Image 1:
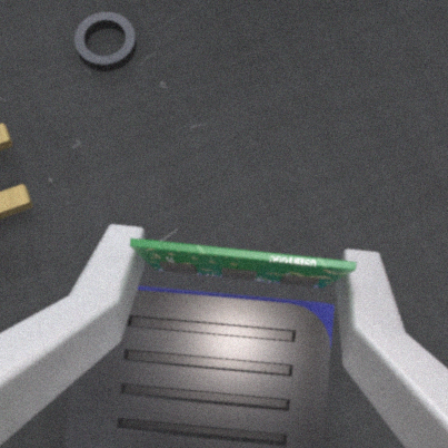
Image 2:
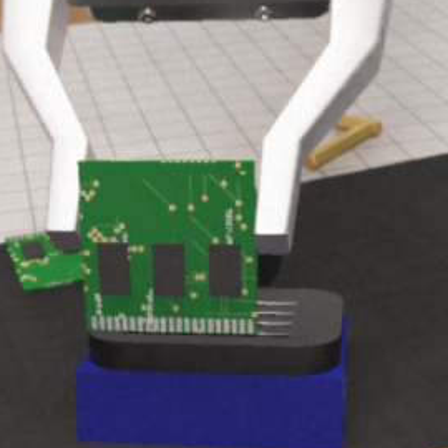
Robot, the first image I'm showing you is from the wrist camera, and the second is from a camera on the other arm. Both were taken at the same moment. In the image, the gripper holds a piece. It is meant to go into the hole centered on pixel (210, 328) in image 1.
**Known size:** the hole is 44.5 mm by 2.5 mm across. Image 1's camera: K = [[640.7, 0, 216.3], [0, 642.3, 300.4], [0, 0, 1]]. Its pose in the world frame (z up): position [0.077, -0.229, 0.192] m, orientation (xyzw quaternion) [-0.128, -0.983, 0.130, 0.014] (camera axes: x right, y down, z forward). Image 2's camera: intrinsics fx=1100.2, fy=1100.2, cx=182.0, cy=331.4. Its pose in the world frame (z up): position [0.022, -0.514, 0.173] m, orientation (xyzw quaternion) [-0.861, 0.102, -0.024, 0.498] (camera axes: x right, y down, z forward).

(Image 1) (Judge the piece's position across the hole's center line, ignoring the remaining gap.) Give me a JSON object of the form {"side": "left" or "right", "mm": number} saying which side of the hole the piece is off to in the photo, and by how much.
{"side": "right", "mm": 8}
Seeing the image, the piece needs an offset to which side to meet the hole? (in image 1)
The left
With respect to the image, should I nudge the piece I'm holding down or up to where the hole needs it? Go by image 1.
down
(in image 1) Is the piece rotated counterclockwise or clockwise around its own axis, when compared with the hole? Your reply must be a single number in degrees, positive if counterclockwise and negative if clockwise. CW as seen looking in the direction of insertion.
-1
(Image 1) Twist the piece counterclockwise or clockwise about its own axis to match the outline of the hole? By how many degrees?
1 degree counterclockwise
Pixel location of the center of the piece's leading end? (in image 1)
[239, 276]
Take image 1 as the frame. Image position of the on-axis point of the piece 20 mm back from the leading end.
[240, 267]
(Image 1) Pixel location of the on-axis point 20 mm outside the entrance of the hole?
[207, 327]
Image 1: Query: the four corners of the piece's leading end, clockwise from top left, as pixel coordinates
[157, 264], [322, 281], [321, 288], [156, 270]
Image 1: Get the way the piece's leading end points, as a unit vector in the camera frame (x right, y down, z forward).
[0.02, 0.06, 1.00]
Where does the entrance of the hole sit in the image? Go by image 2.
[204, 333]
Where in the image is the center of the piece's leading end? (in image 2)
[171, 331]
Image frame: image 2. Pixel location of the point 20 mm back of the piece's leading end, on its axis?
[168, 255]
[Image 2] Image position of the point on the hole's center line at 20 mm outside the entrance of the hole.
[202, 260]
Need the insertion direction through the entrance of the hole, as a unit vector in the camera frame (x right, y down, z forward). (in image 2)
[0.03, 0.95, 0.32]
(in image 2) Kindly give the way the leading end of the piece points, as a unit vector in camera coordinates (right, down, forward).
[0.03, 0.95, 0.32]
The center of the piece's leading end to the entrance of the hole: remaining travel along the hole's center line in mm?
5 mm
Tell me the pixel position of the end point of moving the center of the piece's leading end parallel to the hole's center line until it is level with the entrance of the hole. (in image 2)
[172, 350]
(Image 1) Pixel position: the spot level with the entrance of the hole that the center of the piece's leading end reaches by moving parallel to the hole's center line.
[238, 277]
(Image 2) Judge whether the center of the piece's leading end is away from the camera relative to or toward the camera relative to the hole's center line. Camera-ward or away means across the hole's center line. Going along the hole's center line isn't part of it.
Toward
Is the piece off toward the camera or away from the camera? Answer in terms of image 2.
toward the camera
